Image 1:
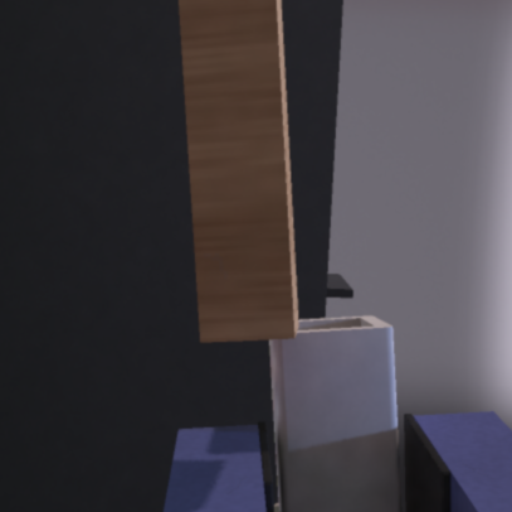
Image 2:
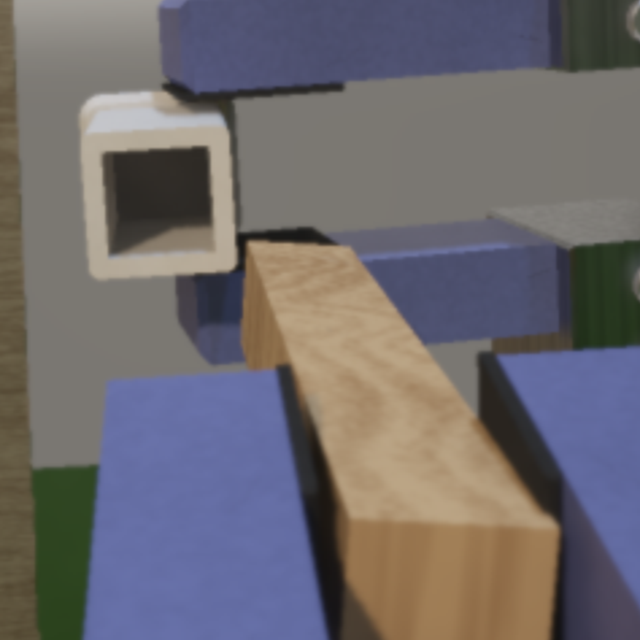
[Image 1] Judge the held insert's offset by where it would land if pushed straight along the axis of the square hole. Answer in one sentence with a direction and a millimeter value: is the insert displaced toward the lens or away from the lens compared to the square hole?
It is displaced 12 mm toward the lens.
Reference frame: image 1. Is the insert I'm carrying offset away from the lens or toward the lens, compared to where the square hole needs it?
It's offset toward the lens.
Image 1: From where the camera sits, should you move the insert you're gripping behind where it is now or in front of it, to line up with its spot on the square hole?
Behind
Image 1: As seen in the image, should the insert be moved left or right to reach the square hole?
Right
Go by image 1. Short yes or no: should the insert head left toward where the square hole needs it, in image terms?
No
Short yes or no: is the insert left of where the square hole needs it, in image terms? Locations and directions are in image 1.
Yes
